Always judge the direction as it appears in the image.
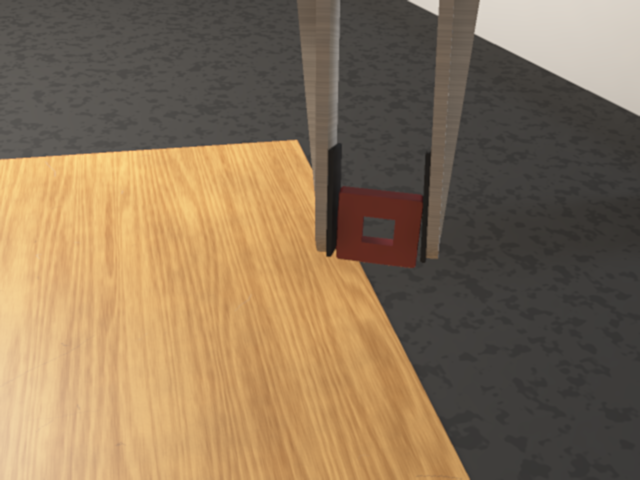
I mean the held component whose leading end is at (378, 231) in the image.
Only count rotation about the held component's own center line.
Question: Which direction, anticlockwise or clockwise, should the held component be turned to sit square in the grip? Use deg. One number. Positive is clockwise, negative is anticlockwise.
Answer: -4.5
